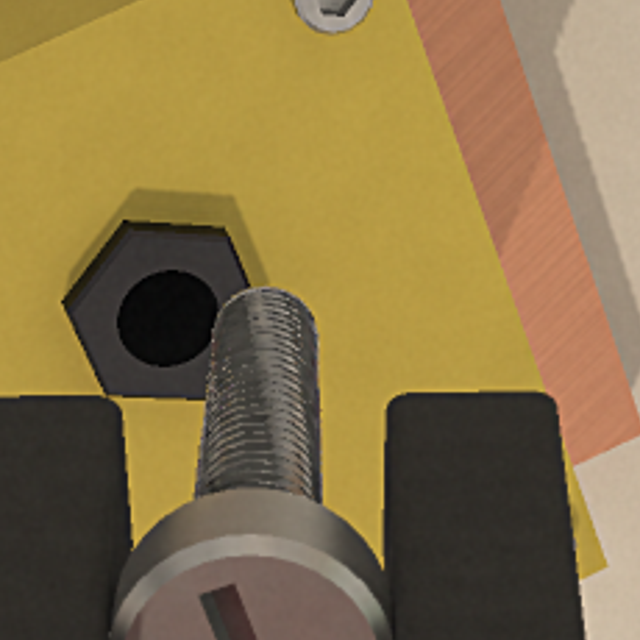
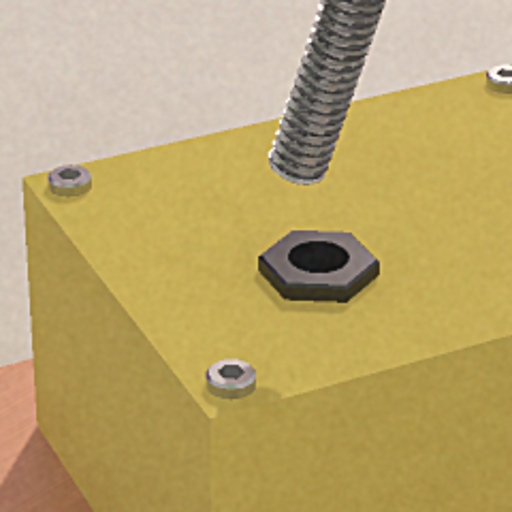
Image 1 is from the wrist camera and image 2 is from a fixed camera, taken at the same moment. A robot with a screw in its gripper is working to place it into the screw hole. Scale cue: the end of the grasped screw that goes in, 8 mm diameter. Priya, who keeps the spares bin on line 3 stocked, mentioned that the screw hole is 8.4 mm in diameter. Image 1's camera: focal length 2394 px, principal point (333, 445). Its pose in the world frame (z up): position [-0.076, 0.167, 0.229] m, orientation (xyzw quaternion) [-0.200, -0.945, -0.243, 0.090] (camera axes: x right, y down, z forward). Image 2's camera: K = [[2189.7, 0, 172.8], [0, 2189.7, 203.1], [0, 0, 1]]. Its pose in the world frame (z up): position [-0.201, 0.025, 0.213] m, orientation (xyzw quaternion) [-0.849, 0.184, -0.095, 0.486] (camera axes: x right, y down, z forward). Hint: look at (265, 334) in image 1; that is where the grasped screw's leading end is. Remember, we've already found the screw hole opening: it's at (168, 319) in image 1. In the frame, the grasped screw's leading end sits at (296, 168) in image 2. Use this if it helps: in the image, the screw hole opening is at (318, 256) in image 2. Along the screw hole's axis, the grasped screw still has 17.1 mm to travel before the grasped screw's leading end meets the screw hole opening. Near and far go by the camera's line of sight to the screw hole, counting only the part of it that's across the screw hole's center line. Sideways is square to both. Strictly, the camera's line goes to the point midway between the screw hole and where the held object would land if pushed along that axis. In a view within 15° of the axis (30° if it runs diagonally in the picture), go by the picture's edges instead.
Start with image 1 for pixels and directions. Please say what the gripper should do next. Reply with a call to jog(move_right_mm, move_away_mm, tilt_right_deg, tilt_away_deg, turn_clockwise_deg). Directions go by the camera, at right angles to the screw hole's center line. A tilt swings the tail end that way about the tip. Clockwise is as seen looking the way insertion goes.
jog(-5.8, 3.0, 11, 11, 0)

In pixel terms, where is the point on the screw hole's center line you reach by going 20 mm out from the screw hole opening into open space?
(225, 421)

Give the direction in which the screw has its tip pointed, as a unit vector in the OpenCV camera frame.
[-0.01, -0.36, 0.93]

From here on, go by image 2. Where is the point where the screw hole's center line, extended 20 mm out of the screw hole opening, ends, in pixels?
(321, 128)

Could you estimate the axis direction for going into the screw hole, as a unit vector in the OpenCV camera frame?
[0.02, 0.86, 0.51]

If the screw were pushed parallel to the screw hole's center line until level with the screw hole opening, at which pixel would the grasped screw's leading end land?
(295, 279)

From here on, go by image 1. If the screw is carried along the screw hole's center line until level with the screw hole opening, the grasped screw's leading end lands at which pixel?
(213, 252)

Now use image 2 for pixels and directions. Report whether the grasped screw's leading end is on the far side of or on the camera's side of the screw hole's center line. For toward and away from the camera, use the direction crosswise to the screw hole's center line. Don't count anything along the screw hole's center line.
camera's side

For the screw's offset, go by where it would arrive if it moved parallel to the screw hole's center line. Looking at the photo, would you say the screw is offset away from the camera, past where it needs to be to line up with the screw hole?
No
